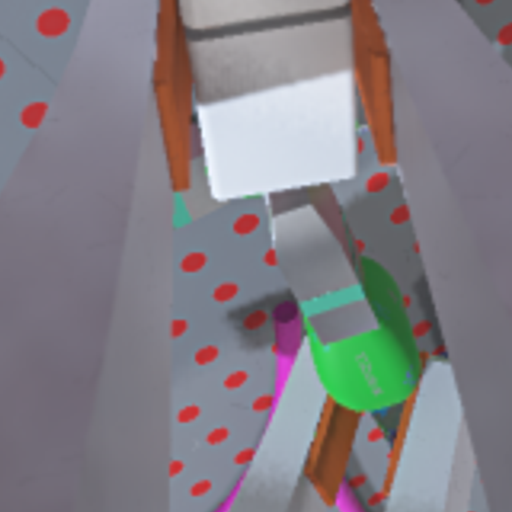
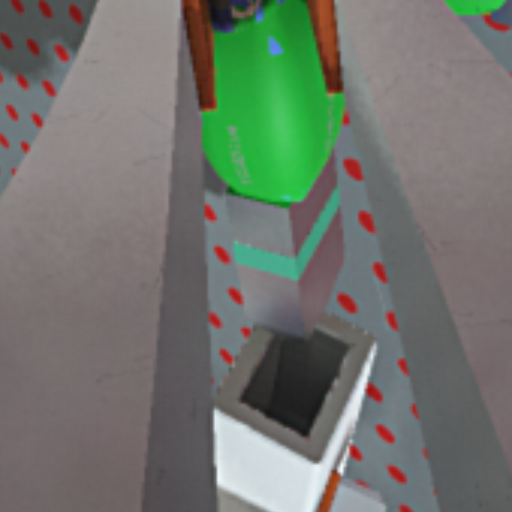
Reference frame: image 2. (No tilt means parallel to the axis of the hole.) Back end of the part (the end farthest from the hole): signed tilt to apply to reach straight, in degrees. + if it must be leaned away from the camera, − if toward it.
-4.0°

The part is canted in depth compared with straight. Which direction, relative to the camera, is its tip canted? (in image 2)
Toward the camera

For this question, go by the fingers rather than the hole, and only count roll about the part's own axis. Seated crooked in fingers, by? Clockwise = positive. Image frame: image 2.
+29.8°

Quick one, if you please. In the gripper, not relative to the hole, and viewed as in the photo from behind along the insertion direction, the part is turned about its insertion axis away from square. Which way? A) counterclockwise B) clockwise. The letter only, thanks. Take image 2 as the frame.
B

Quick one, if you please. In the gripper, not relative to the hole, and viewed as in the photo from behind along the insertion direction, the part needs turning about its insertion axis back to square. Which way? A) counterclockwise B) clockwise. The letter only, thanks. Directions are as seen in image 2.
A

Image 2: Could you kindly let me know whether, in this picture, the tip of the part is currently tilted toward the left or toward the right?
The tip is tilted toward the right.

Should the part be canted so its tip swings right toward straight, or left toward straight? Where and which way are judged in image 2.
Left

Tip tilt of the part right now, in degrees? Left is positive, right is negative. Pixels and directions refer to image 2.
-13.5°

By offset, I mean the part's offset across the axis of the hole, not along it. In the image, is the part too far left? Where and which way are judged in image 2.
Yes

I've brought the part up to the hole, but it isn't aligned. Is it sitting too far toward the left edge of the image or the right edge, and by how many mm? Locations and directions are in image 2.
The left edge, 0.8 mm

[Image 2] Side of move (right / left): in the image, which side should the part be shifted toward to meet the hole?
Right
